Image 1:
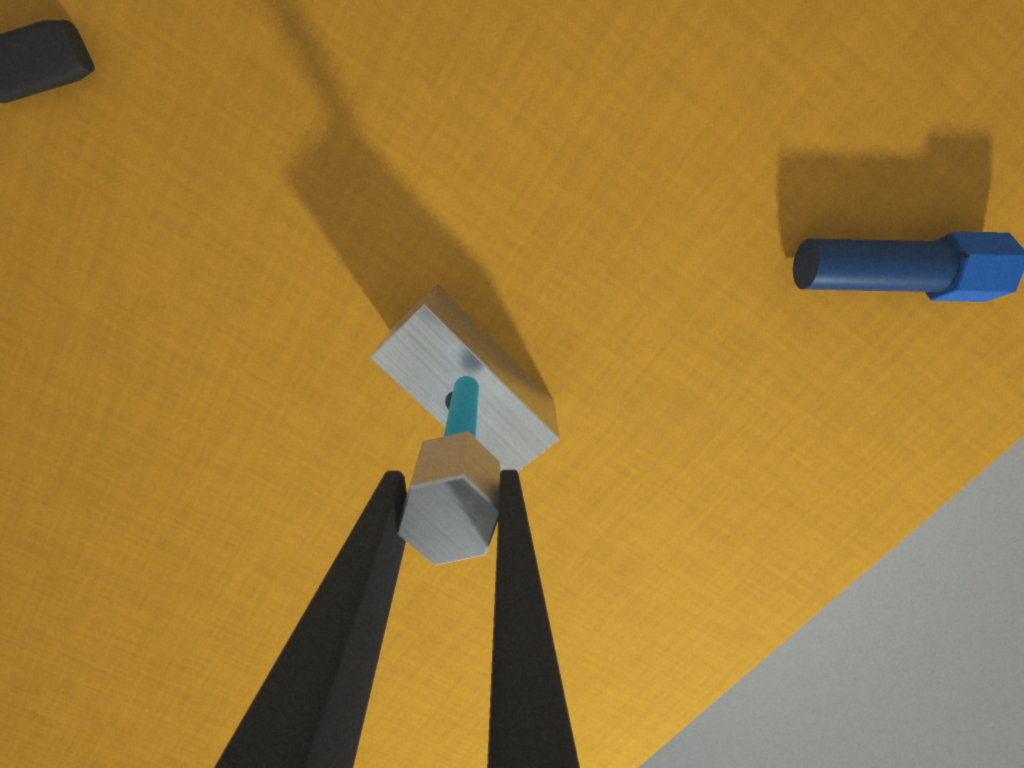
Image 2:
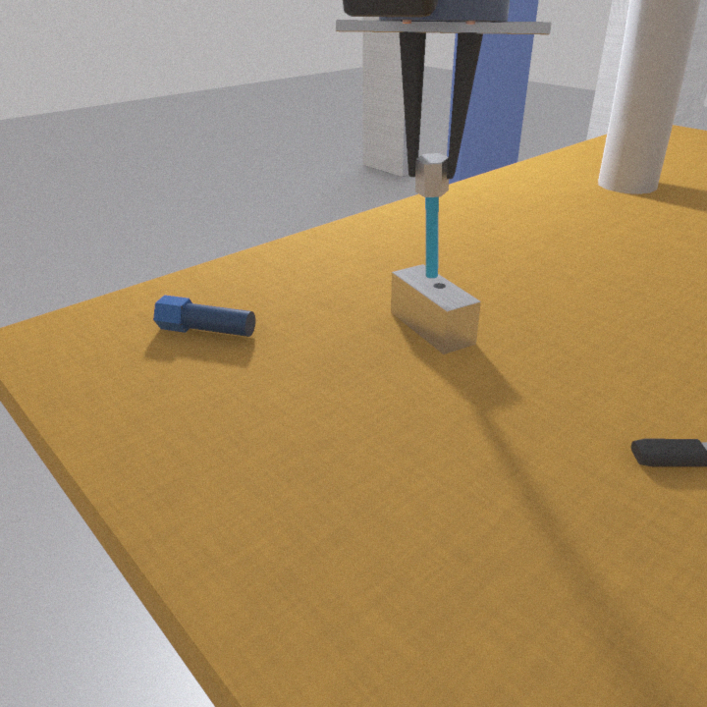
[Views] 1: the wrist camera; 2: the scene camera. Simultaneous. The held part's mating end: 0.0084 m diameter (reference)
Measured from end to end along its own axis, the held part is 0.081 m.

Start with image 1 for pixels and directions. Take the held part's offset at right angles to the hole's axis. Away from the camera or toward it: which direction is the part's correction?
Away from the camera.
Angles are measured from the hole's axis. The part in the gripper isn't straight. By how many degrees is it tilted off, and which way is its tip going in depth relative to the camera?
5°, tip away from the camera
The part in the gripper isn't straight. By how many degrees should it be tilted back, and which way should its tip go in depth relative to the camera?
5°, tip toward the camera
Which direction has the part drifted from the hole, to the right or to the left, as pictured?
It has drifted to the right.
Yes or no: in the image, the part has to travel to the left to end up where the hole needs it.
Yes
